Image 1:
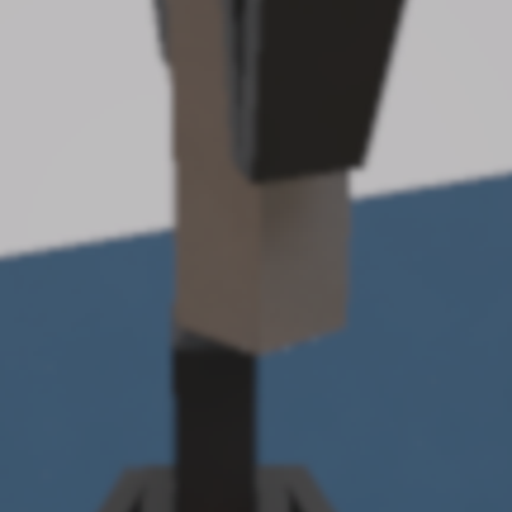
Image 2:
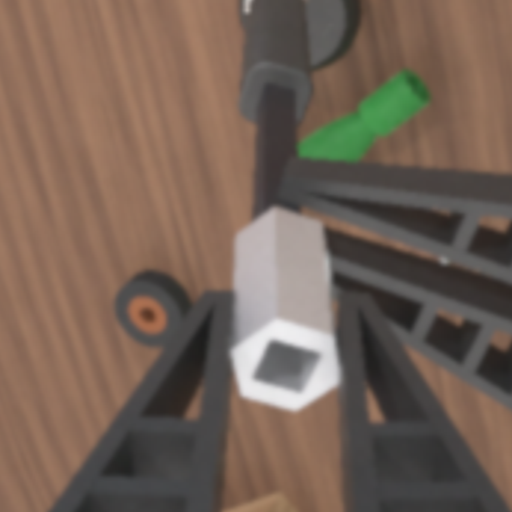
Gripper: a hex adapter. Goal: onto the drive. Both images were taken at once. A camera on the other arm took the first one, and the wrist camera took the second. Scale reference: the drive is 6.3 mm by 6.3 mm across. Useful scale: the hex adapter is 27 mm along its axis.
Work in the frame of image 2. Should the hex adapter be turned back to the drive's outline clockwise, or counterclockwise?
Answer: counterclockwise
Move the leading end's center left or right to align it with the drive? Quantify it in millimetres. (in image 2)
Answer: left, 1 mm
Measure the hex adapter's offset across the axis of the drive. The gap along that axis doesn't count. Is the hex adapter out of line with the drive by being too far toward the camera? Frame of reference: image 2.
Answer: Yes
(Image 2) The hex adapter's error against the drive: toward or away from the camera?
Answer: Toward
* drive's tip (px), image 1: (214, 315)
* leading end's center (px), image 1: (262, 302)
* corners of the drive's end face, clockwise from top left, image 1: (178, 295), (249, 295), (250, 335), (177, 335)
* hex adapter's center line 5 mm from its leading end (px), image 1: (262, 244)
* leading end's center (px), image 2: (282, 248)
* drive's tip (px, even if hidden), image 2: (276, 265)
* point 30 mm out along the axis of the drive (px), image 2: (276, 396)
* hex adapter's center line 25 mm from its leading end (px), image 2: (286, 355)
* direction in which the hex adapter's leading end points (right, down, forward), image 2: [-0.01, -0.42, 0.91]
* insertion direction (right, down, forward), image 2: [0.00, -0.42, 0.91]
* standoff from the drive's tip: 1 mm
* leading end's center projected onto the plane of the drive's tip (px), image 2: (282, 244)
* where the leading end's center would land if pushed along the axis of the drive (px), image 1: (262, 313)
